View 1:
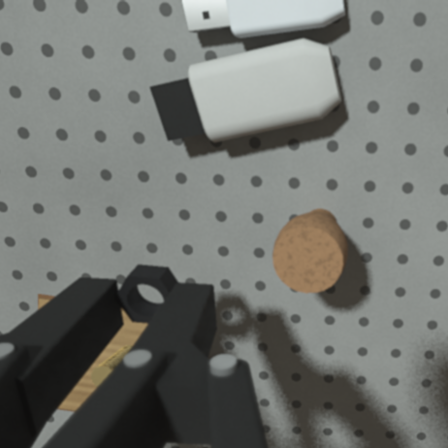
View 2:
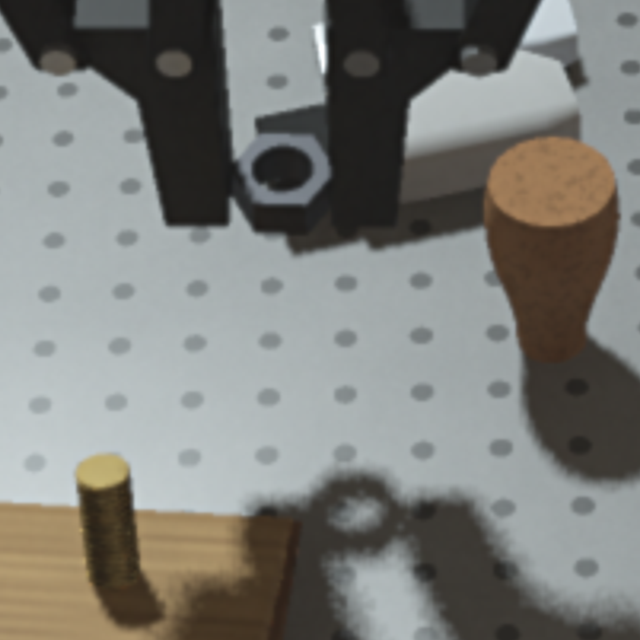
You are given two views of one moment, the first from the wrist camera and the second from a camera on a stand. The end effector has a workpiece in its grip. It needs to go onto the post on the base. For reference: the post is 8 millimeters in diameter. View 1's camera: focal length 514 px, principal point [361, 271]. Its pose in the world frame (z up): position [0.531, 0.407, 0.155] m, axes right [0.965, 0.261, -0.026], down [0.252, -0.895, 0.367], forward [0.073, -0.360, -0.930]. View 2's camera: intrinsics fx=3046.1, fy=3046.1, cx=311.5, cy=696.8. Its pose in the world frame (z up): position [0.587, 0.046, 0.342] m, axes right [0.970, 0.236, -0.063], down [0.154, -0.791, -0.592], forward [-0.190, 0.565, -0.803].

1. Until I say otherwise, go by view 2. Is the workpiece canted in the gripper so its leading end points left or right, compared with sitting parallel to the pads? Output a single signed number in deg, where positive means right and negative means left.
0
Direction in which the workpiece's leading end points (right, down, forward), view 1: [0.00, -0.43, 0.90]
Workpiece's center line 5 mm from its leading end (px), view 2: [283, 177]
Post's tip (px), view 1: [103, 377]
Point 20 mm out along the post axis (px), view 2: [89, 353]
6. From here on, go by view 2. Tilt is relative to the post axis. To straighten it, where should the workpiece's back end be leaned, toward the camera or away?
It should be leaned away from the camera.
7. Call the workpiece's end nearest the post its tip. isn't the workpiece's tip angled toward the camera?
no
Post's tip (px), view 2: [102, 470]
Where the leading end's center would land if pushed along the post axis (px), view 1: [183, 271]
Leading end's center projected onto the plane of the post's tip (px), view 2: [291, 319]
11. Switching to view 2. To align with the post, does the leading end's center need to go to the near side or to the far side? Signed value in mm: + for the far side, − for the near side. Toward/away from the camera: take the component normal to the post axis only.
-31.4
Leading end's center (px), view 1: [155, 287]
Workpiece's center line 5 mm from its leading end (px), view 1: [148, 297]
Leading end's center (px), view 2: [284, 201]
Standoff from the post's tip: 20.5 mm
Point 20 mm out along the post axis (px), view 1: [66, 408]
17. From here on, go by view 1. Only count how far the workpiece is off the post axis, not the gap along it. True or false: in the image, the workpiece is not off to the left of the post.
True
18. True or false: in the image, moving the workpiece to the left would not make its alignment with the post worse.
True
